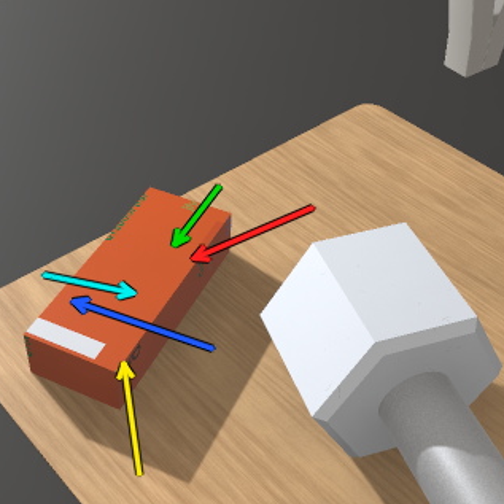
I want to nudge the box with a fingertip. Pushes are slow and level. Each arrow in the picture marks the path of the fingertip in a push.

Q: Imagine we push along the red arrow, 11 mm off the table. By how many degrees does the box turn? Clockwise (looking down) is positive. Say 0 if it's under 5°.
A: -17
